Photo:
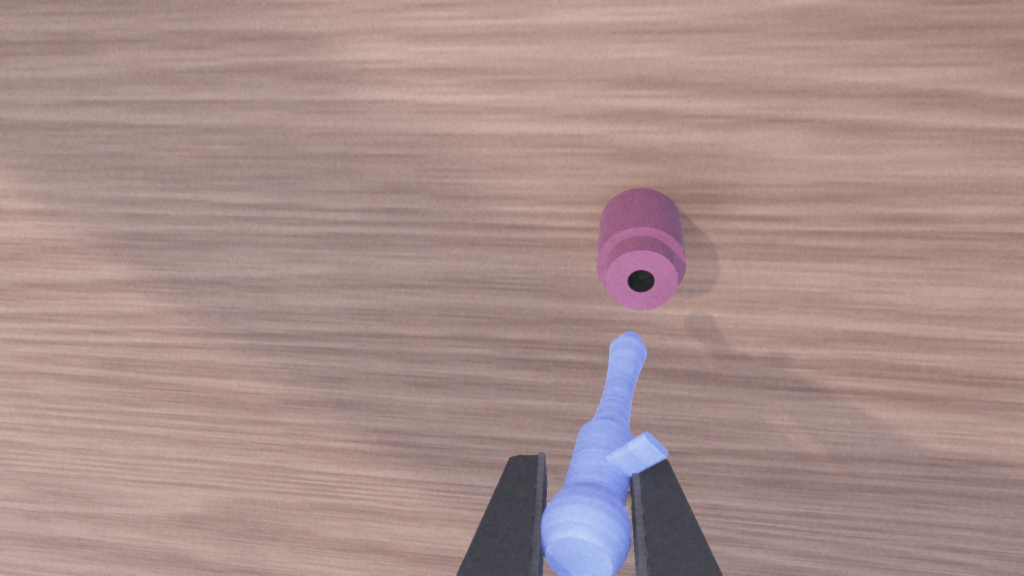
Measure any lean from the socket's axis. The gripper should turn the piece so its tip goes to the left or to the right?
So the tip goes to the left.
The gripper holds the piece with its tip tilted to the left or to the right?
The tip is tilted to the right.
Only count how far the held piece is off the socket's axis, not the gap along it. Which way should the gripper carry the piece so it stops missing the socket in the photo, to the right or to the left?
It should carry it to the right.
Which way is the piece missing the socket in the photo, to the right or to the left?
It's missing it to the left.
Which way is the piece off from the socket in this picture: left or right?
left
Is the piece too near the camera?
No
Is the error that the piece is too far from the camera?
Yes
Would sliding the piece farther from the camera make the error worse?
Yes
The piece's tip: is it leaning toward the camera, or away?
away
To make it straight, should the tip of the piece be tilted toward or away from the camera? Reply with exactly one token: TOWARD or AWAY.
TOWARD
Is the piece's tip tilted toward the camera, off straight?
No.
